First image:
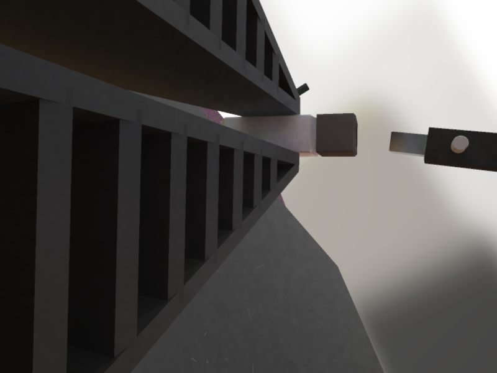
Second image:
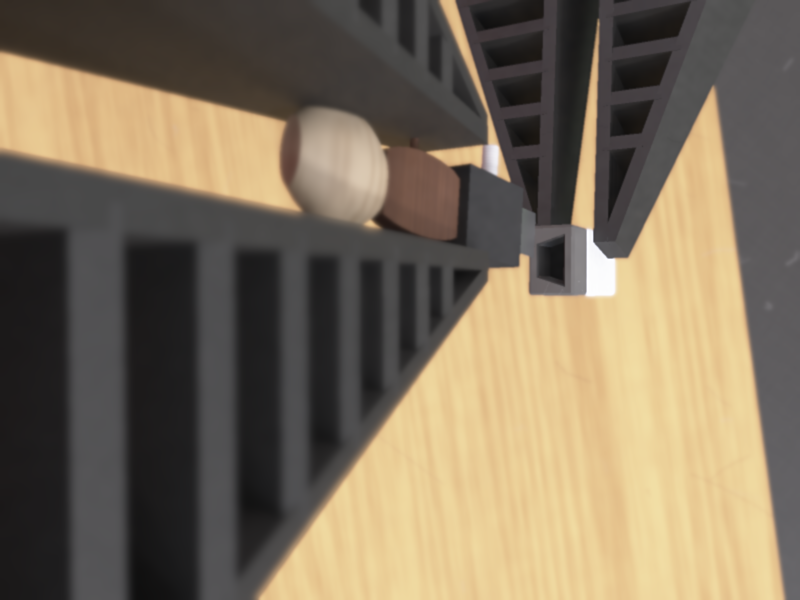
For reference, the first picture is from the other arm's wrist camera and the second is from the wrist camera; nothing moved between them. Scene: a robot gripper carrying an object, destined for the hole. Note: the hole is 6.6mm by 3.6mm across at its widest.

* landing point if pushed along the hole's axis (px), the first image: [355, 143]
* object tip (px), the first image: [391, 142]
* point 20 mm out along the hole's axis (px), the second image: [493, 254]
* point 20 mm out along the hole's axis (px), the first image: [483, 133]
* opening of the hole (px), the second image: [550, 260]
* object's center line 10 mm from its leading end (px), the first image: [457, 149]
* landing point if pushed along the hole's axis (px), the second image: [539, 239]
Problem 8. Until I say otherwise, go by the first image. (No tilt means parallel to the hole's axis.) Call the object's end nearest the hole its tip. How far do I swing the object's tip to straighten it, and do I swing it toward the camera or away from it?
7.5°, toward the camera
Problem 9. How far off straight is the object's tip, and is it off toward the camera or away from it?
7.5°, away from the camera
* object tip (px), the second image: [524, 236]
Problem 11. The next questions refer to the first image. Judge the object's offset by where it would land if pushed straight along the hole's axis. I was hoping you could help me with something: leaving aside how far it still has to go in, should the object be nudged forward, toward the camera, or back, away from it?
back
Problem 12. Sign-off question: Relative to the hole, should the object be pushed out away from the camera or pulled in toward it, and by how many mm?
Out away from the camera, 3 mm
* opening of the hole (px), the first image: [356, 136]
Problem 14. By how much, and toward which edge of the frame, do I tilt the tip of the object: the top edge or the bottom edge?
6.7° toward the bottom edge
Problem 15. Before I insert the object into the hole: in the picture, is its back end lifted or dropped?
Dropped
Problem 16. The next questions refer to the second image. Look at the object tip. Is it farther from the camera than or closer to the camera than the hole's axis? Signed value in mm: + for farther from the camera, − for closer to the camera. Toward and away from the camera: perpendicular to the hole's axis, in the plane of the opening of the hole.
2
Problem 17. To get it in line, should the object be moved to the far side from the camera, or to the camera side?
To the camera side, 2 mm.
